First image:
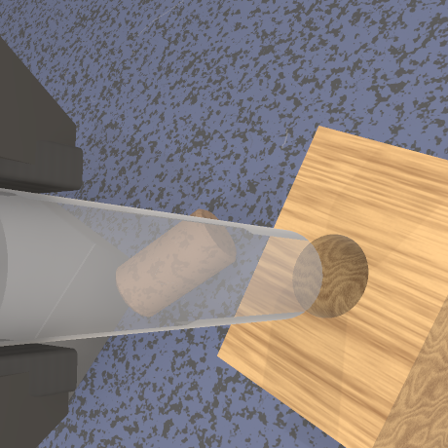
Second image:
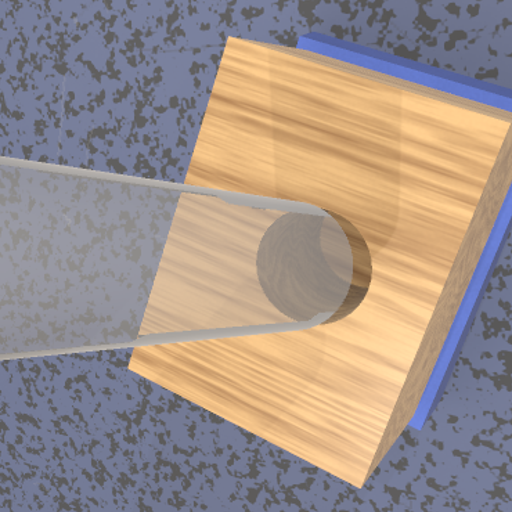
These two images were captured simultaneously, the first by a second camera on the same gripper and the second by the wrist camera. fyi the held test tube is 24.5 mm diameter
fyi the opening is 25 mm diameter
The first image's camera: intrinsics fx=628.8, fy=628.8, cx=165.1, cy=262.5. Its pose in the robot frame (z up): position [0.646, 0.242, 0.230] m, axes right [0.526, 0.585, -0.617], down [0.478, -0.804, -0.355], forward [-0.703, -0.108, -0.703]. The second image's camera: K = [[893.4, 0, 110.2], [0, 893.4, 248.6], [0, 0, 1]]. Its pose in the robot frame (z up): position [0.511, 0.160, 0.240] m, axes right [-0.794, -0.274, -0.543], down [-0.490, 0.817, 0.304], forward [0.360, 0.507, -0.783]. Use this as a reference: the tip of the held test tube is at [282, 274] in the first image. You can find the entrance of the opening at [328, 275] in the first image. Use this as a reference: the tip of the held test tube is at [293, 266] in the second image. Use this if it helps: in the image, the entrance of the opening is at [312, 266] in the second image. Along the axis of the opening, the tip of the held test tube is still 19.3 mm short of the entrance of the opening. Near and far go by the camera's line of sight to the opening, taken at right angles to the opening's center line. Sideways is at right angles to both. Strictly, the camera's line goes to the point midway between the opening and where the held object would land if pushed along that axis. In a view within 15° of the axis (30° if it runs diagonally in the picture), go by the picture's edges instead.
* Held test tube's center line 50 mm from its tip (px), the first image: [171, 271]
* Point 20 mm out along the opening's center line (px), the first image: [290, 263]
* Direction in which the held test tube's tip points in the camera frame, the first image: [0.61, 0.03, 0.79]
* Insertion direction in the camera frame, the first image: [0.70, 0.19, 0.69]
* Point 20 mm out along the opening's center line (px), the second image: [279, 282]
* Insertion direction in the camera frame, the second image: [0.50, -0.13, 0.85]
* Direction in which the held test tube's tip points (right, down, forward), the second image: [0.61, 0.03, 0.79]
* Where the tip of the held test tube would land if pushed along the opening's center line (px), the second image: [324, 252]
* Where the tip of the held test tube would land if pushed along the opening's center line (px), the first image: [319, 285]

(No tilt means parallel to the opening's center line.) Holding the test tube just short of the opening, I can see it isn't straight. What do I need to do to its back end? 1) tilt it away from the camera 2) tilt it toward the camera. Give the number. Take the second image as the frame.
2

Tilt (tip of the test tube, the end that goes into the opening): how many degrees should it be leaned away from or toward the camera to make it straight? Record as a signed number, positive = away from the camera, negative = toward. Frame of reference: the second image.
3.0°

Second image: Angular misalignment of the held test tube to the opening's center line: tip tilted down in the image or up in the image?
Down

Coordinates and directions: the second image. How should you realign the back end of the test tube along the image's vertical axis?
Tilt it down

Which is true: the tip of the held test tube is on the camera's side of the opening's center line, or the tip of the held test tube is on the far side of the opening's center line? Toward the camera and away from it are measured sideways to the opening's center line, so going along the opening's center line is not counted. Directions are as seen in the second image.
Camera's side

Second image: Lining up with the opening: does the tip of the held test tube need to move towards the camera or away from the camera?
Away
